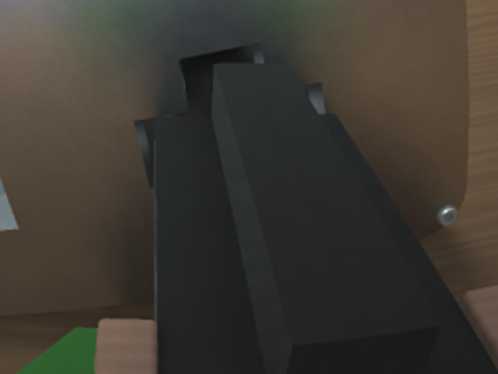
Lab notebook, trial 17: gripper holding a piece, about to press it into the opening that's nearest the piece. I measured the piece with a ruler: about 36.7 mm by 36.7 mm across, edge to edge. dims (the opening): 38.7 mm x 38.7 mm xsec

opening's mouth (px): (234, 137)
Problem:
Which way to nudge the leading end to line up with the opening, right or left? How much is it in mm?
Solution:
left, 1.4 mm
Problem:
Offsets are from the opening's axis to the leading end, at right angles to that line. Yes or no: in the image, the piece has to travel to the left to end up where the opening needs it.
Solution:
Yes
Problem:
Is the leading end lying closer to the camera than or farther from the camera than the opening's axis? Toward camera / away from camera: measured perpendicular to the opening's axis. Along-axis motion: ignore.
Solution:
farther
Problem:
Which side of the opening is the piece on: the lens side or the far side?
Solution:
the far side
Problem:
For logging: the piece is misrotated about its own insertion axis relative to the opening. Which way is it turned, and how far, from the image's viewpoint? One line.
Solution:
clockwise 12 degrees
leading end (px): (244, 147)
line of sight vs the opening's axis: 29 deg
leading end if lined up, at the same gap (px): (235, 141)
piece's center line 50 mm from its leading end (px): (295, 321)
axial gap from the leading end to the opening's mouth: 1.7 mm
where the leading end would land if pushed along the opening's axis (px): (243, 143)
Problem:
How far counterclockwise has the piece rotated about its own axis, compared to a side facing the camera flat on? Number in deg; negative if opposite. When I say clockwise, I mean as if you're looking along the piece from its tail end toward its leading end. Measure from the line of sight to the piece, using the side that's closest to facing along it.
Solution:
-19
